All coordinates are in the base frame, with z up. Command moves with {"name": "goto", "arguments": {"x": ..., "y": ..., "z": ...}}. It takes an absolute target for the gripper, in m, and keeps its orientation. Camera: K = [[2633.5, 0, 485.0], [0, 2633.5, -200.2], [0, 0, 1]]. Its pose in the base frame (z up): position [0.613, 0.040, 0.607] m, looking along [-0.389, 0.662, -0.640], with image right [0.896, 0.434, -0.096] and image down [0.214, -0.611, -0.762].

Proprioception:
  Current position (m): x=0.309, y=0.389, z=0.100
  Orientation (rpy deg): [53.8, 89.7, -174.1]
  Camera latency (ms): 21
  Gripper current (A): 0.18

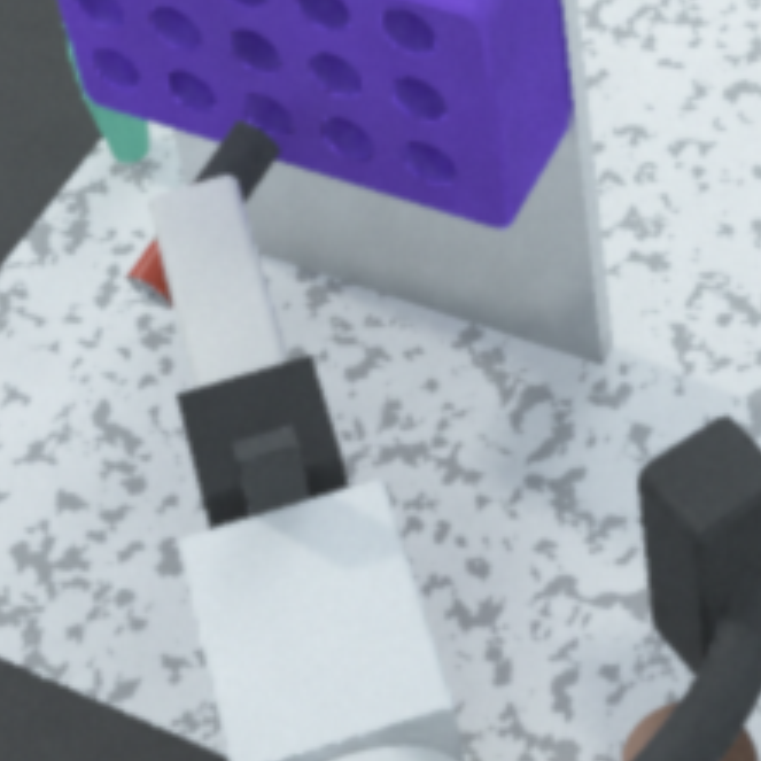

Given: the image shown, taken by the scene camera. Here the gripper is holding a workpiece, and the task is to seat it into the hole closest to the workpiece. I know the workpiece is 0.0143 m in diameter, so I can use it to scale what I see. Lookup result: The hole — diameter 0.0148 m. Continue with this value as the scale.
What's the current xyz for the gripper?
x=0.309, y=0.389, z=0.100

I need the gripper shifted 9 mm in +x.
{"name": "goto", "arguments": {"x": 0.318, "y": 0.389, "z": 0.100}}
